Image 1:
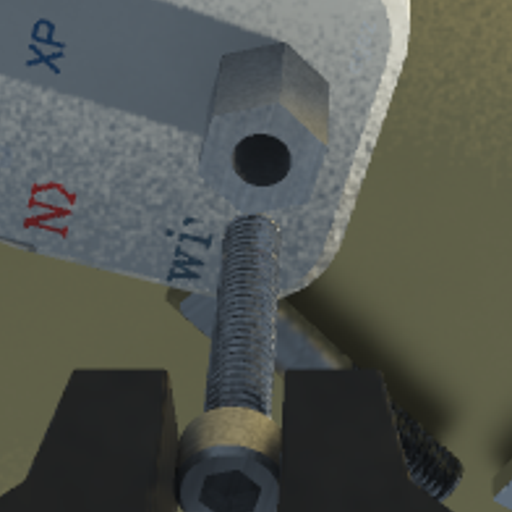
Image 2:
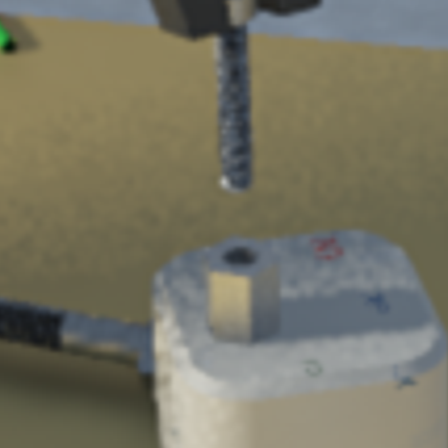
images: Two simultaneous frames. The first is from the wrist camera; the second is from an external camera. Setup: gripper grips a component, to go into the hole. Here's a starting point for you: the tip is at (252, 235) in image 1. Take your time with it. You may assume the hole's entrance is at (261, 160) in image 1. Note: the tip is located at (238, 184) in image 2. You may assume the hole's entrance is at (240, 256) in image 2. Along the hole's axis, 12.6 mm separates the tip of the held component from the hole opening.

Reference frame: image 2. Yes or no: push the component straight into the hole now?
Yes. It's lined up and straight, so guide it straight in.
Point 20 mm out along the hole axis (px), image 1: (247, 282)
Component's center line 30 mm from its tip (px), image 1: (232, 464)
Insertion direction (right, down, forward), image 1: [-0.01, -0.54, 0.84]
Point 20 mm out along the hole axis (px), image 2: (236, 141)
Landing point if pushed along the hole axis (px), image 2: (240, 256)
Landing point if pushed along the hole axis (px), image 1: (261, 161)
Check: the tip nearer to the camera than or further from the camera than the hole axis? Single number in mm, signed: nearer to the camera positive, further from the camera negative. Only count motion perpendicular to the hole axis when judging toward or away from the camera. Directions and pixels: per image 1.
0
